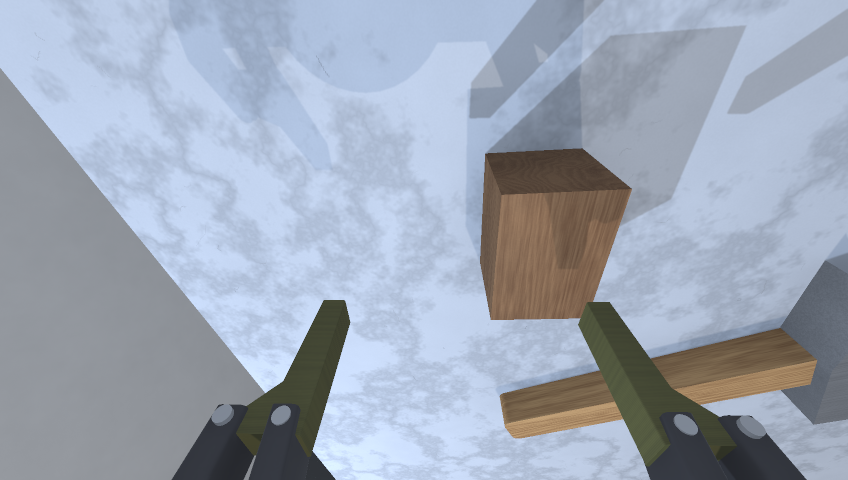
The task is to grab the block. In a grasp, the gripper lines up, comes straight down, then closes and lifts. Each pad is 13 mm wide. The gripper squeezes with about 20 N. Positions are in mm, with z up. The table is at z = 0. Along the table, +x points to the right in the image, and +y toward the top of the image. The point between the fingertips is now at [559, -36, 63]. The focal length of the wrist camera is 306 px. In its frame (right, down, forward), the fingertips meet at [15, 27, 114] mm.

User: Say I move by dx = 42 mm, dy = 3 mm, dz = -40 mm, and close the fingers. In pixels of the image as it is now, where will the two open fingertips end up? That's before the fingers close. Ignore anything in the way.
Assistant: [454, 245] and [642, 245]

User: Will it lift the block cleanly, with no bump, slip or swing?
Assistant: Yes.

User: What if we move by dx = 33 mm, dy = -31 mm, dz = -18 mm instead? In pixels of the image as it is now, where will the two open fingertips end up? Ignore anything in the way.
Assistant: [433, 330] and [618, 332]

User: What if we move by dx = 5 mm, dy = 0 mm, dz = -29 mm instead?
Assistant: [374, 264] and [568, 264]

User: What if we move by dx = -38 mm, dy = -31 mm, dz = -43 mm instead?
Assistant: [306, 289] and [463, 290]

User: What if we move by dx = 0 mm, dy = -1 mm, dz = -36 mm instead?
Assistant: [366, 255] and [551, 255]

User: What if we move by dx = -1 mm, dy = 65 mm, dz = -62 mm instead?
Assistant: [358, 94] and [567, 90]

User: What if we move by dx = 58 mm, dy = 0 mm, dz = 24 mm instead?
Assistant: [515, 375] and [811, 380]

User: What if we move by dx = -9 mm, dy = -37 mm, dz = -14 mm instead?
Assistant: [346, 343] and [527, 345]

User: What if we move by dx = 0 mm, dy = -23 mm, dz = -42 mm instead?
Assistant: [372, 281] and [538, 282]
